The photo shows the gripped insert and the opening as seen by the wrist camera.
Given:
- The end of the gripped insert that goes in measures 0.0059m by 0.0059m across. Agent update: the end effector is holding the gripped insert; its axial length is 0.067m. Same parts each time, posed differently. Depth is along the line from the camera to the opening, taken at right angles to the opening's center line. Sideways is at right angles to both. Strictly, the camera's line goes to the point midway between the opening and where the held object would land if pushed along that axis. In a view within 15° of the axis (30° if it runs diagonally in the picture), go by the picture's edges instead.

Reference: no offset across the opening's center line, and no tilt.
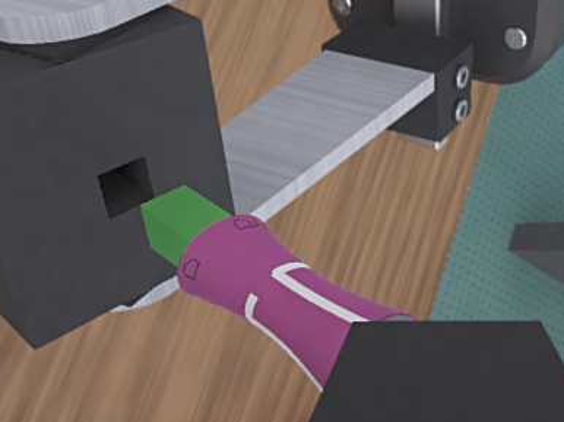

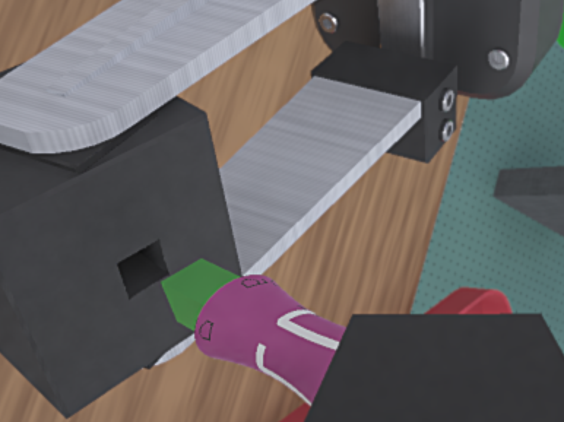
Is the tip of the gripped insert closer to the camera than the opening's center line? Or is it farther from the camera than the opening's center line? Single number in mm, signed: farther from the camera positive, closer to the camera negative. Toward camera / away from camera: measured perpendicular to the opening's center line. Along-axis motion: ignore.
-2
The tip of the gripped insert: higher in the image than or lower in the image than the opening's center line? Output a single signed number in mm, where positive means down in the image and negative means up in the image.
-1
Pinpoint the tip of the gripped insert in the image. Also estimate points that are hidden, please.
(188, 289)
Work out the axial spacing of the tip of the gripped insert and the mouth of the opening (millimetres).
10 mm
